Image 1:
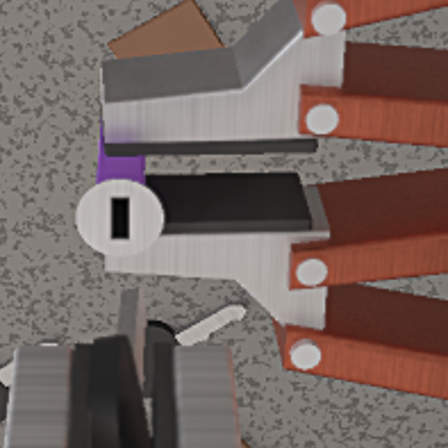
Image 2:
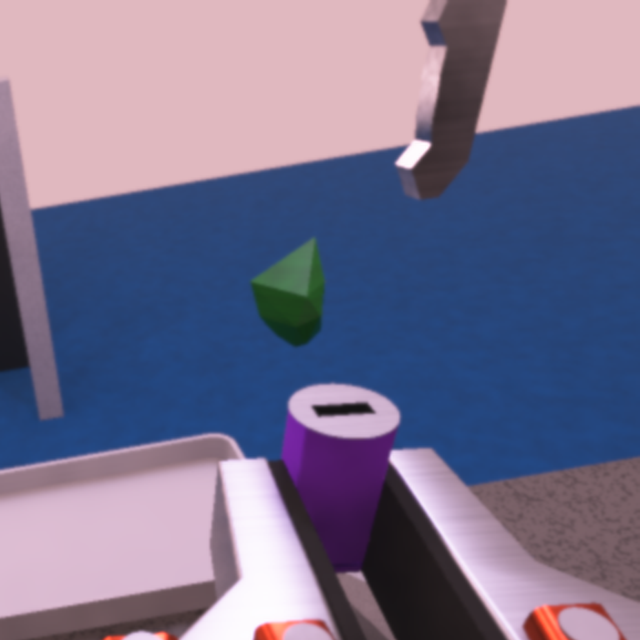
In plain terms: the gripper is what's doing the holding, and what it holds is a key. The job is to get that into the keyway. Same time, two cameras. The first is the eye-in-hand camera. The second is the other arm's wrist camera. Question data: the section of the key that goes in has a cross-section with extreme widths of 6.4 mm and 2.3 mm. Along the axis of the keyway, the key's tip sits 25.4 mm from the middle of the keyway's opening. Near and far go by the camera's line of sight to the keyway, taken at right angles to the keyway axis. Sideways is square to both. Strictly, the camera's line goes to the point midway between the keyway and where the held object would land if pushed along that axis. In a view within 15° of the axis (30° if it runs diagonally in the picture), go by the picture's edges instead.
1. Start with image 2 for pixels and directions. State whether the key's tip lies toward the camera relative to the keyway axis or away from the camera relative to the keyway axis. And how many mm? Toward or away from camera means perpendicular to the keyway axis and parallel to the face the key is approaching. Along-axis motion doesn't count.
1.4 mm toward

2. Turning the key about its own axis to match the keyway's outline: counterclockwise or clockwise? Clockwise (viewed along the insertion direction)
Clockwise

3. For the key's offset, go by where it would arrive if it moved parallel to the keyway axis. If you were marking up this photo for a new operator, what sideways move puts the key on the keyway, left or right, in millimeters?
Left, 3.2 mm

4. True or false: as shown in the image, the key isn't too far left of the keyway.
True
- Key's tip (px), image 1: [135, 298]
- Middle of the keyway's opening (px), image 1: [119, 218]
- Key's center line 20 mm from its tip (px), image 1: [128, 387]
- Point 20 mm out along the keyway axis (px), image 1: [116, 291]
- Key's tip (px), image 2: [421, 196]
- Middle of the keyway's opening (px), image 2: [342, 409]
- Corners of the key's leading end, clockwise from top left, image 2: [405, 194], [423, 192], [438, 197], [420, 199]
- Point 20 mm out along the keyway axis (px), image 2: [375, 245]
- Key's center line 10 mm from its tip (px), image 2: [447, 78]
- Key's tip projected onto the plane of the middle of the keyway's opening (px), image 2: [370, 420]
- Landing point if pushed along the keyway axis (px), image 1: [138, 204]

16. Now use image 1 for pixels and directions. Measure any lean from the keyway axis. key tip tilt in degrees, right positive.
2

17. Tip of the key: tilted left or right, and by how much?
Right by 2°
